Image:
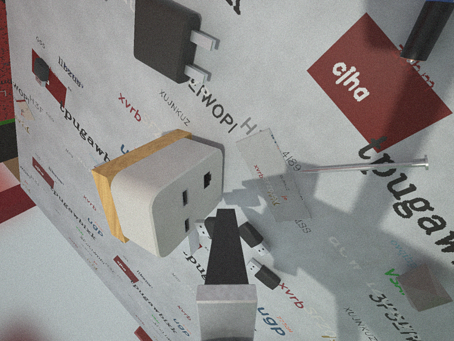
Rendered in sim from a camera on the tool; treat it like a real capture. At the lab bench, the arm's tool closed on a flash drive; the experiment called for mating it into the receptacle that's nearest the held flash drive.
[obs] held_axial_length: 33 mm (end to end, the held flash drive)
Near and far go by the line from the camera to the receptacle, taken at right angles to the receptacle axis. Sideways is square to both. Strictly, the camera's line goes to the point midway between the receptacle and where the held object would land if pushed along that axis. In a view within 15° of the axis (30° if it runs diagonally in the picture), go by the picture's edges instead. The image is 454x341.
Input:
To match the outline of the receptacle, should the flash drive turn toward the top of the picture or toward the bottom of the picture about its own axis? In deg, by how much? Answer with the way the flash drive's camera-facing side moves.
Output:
Unclear from this view: somewhere between 8° up and 21° down. I'd look again from closer, or from another side.
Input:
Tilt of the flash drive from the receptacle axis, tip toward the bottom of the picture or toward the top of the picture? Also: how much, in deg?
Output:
down, 16°
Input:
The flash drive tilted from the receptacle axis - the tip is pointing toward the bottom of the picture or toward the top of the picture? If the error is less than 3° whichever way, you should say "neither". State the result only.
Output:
down
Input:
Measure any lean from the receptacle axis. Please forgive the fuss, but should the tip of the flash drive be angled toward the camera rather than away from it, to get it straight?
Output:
Yes
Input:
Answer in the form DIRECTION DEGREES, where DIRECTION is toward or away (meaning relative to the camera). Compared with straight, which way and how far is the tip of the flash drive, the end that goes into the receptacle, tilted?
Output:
away 22
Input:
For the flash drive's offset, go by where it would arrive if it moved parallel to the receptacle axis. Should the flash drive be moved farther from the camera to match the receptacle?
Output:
No
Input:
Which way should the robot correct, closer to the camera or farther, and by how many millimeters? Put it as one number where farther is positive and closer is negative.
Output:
-3 mm
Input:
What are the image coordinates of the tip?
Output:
(198, 227)
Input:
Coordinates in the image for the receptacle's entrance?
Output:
(187, 225)
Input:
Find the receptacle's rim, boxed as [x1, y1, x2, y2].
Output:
[184, 217, 189, 232]
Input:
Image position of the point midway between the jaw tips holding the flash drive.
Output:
(226, 224)
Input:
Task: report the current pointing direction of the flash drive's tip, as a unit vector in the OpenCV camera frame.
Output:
[-0.79, 0.11, 0.61]
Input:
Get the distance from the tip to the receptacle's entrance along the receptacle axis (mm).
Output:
8 mm
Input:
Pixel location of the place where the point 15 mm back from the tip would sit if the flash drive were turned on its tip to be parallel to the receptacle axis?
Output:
(215, 236)
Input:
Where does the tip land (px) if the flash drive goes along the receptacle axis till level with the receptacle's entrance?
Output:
(190, 223)
